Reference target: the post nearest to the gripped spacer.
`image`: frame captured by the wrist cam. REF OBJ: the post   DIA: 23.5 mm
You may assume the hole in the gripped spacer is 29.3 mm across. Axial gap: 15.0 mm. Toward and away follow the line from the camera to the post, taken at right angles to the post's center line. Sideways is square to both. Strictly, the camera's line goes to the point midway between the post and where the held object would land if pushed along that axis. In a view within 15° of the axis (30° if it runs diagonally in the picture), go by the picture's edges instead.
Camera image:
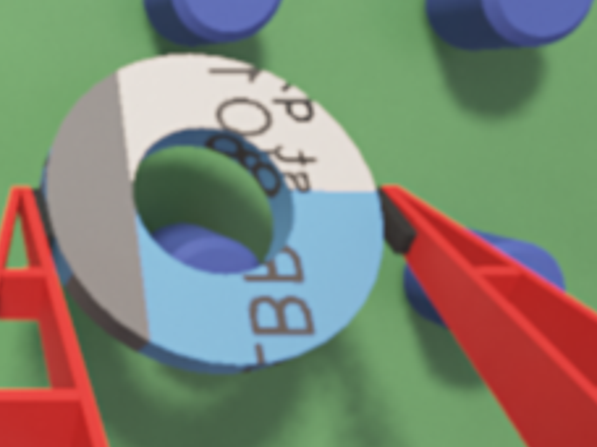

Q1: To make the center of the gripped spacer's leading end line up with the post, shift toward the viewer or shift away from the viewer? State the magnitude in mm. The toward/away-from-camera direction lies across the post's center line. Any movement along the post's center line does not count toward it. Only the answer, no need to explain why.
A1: 17.6 mm away
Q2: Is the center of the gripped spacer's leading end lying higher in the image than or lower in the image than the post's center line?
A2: Higher
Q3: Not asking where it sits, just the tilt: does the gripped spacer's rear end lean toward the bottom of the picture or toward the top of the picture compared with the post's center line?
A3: Up
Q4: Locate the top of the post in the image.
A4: (214, 293)
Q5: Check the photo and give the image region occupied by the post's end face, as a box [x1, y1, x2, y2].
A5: [168, 248, 260, 338]
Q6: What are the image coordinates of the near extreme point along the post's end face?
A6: (173, 273)
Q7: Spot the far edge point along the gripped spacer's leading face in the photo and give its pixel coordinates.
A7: (354, 275)
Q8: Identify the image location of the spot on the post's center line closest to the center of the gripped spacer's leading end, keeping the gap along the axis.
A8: (245, 312)
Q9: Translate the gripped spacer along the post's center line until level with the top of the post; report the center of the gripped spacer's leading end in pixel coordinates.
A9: (169, 204)
